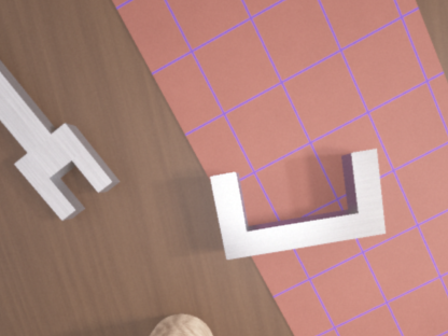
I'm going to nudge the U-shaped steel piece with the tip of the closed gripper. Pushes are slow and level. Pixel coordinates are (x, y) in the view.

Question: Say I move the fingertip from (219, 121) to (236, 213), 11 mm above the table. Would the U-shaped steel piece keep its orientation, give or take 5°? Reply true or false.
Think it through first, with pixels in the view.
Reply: In the view, it goes mostly down.
The center of mass is at (299, 215).
The push's line passes left of the center of mass.
Pushing down, left of the center of mass, turns it counterclockwise.
Answer: false
